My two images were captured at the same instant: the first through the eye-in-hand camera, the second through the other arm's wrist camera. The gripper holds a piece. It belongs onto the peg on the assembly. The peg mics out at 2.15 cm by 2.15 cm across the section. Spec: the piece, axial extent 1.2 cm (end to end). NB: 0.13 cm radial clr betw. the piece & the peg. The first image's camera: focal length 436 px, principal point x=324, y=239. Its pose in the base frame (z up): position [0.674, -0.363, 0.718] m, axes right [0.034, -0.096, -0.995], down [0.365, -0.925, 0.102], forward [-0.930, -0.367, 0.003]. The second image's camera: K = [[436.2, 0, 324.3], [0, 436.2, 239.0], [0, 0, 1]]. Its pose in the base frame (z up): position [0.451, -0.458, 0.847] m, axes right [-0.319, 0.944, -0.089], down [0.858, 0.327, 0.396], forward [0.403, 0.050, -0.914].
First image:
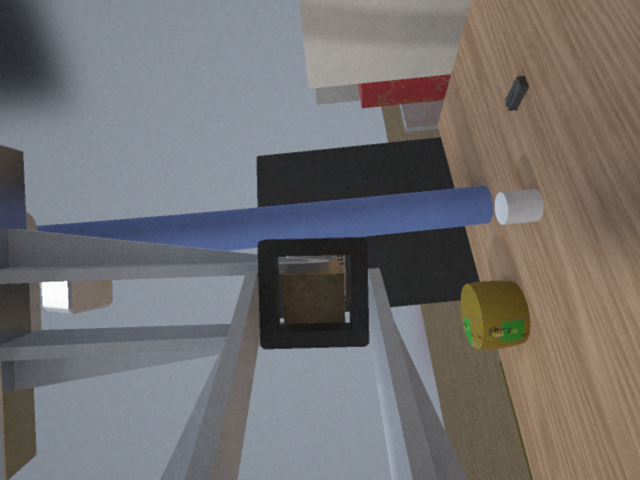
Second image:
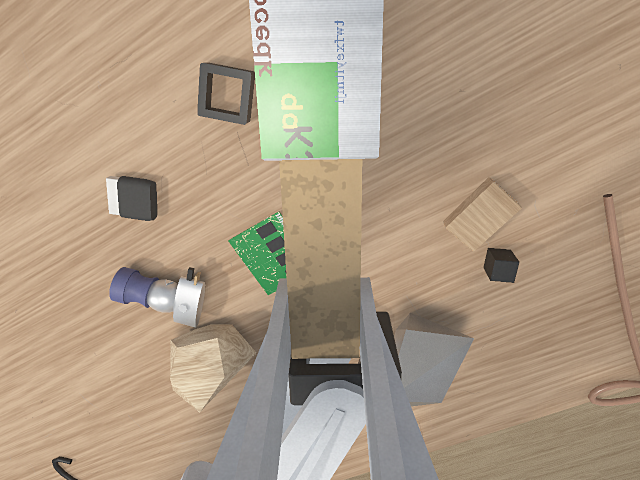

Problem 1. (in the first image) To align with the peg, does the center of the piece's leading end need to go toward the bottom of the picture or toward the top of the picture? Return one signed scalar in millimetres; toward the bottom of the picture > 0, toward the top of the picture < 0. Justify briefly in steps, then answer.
Leading end at x=314, y=288, peg at x=314, y=305
Gap along the axis ≈ 1.1 mm
Pushed straight on, it lands at x=314, y=288
Its miss has a component of 16.9 px toward the top of the picture
Scale that way ≈ 2.85 px/mm
Offset = 16.9 / 2.85 = 5.9 mm
Answer: 5.9
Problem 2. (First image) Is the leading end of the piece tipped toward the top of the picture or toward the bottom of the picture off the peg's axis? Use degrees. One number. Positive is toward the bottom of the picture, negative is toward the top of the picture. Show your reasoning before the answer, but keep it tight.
Leading end at x=314, y=288
10 mm back along its center line: x=313, y=292
If it were straight, that would be at x=313, y=292
The difference has a component of 0.0 px toward the top of the picture
At about 3.07 px/mm, that's 0.0 / 3.07 = 0.0 mm
Its tail end leans asin(0.0 / 10) = 0° that way
Answer: 0
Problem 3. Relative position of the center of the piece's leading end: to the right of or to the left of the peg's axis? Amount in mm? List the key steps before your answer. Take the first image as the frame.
Leading end at x=314, y=288, peg at x=314, y=305
Gap along the axis ≈ 1.1 mm
Pushed straight on, it lands at x=314, y=288
Its miss has a component of 0.0 px to the right
Scale that way ≈ 2.86 px/mm
Offset = 0.0 / 2.86 = 0.0 mm
Answer: 0.0 mm
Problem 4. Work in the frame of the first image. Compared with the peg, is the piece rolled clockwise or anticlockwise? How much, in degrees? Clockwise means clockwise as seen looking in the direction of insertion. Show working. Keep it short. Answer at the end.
Across its leading end, its midline runs from x=263, y=289 to x=364, y=287
Matched to the peg, that would run from x=263, y=289 to x=364, y=287
So it's rolled about 0°
Answer: 0°
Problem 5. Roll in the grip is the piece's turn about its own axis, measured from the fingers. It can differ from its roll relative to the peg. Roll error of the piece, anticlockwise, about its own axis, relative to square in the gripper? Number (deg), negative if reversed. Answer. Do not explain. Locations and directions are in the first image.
0
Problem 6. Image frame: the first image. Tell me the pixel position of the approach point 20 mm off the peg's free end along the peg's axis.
x=313, y=316
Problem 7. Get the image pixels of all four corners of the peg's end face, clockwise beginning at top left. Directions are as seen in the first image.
x=282, y=275, x=344, y=273, x=345, y=334, x=284, y=336
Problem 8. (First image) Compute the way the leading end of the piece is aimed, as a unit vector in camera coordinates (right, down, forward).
[-0.01, -0.03, 1.00]
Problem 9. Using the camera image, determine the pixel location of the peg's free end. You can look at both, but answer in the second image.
x=325, y=337
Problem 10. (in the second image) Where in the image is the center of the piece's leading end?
x=343, y=339
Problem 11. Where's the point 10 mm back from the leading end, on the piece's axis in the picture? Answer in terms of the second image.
x=343, y=363
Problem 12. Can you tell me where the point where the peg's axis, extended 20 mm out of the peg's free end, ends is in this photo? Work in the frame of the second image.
x=327, y=383
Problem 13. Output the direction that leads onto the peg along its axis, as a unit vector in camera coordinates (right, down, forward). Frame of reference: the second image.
[-0.02, -0.91, -0.40]
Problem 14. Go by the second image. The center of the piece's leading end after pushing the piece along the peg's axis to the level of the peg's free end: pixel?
x=343, y=337
